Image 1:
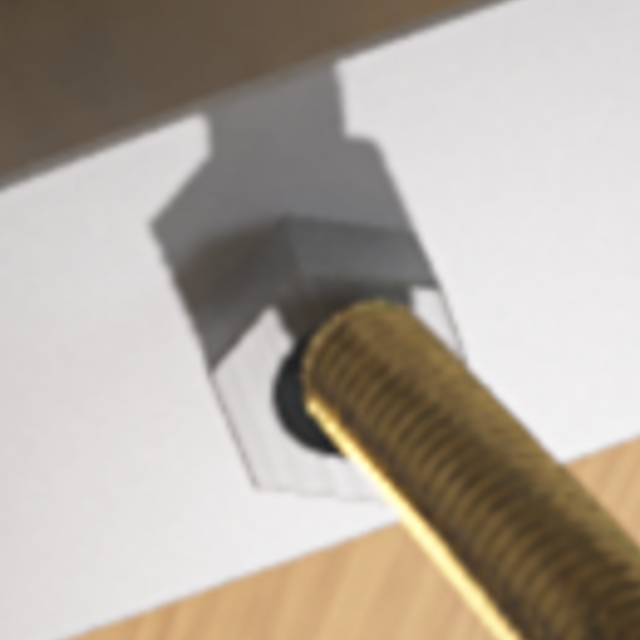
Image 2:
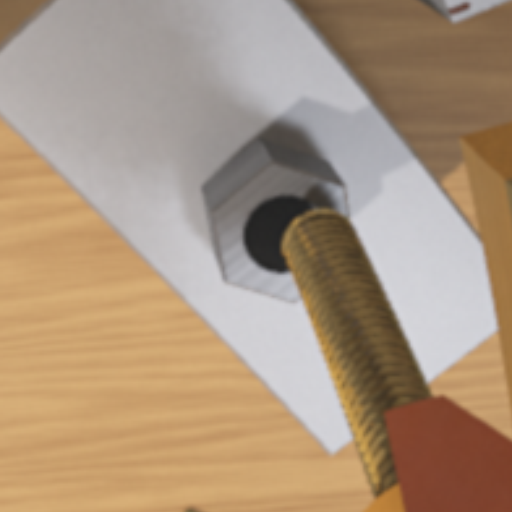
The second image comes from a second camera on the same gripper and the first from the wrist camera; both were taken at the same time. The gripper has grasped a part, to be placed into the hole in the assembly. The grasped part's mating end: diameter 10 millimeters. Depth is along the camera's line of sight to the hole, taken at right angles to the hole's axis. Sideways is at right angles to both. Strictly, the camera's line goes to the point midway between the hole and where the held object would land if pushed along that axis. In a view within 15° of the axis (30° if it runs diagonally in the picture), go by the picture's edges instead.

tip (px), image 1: (367, 363)
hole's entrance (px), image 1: (347, 391)
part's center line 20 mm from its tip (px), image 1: (492, 503)
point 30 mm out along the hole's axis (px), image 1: (417, 616)
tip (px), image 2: (318, 239)
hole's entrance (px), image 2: (284, 234)
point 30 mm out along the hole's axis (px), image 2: (334, 337)
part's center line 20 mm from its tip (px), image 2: (362, 341)
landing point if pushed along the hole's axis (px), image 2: (313, 230)
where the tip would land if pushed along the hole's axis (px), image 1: (360, 342)

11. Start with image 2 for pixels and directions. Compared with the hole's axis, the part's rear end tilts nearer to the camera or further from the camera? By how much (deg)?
14 degrees further

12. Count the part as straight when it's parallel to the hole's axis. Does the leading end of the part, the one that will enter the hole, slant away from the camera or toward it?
toward

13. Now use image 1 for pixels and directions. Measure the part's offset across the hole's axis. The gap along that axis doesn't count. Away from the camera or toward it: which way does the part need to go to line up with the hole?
away
